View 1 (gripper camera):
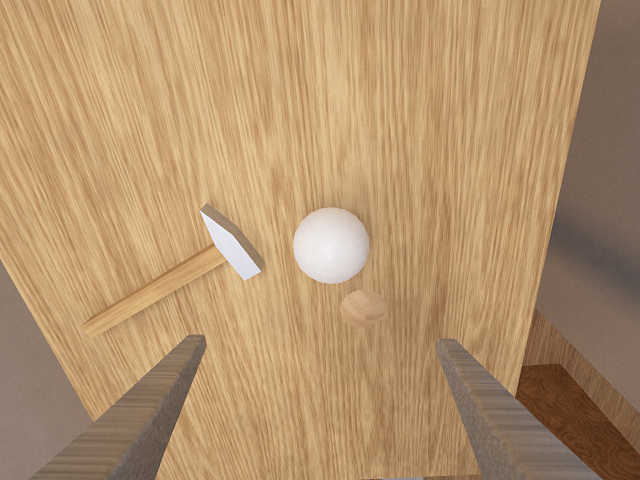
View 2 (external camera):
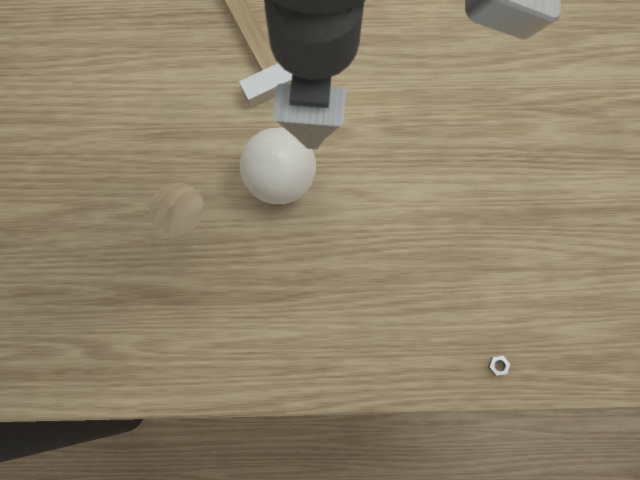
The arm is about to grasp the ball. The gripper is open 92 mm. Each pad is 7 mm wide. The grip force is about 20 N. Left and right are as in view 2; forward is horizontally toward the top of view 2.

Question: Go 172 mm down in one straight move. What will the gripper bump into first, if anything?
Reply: Nothing
